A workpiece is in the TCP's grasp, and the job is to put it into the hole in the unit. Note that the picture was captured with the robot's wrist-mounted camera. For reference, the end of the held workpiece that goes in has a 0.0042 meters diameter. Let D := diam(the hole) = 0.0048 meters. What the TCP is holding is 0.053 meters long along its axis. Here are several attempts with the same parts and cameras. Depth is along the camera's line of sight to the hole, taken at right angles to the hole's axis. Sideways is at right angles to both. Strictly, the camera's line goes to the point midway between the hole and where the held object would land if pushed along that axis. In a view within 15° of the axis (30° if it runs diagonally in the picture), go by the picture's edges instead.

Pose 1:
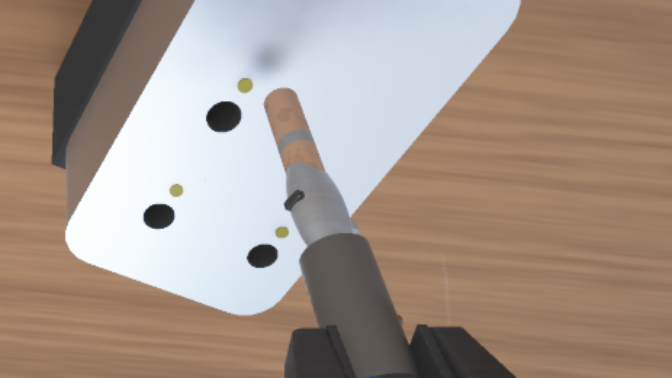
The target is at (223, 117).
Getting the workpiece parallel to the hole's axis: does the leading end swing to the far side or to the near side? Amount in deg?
12° to the far side
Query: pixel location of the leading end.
(280, 100)
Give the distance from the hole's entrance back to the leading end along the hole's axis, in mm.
5

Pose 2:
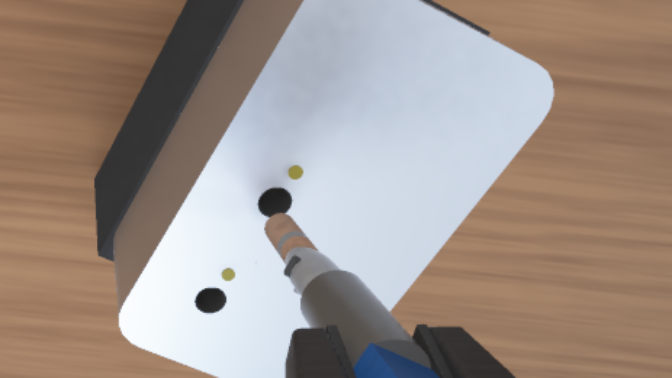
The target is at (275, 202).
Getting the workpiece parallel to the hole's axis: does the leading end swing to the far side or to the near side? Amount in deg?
8° to the near side
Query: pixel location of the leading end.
(279, 227)
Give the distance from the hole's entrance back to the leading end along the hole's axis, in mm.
3

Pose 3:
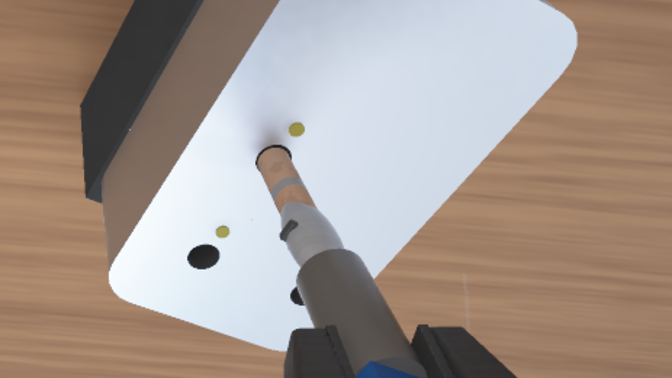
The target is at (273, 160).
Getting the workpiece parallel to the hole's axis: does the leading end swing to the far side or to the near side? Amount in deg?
2° to the near side
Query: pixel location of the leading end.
(273, 160)
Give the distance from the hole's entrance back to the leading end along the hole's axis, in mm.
0
